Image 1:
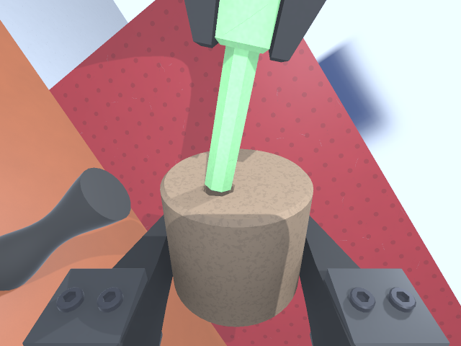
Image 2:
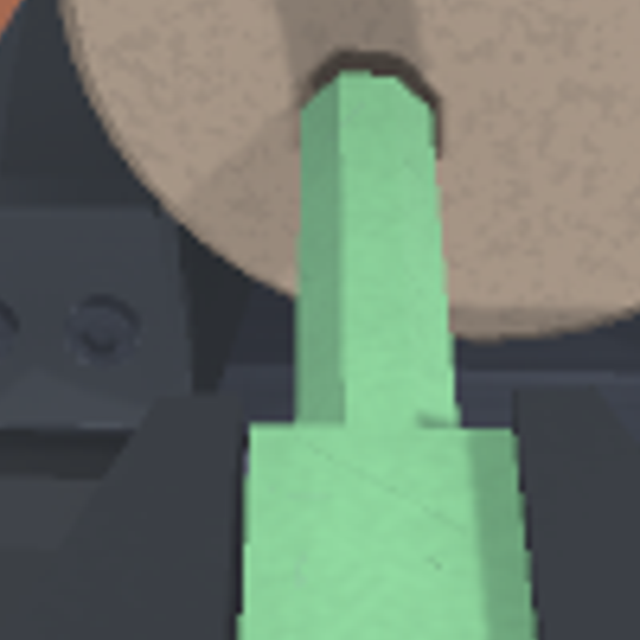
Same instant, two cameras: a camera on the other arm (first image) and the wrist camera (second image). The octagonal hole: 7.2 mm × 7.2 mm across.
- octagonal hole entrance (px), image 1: (218, 187)
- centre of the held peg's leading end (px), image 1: (218, 185)
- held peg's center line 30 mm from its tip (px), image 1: (241, 56)
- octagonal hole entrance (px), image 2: (367, 120)
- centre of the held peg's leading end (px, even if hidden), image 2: (365, 128)
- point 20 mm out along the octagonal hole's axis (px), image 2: (293, 336)
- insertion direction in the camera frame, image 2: [0.16, -0.44, 0.89]
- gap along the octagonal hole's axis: 1 mm
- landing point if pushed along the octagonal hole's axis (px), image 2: (367, 122)
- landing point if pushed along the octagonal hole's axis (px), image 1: (218, 187)

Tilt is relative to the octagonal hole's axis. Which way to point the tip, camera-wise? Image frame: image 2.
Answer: Toward the camera.

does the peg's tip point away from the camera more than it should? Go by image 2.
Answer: yes
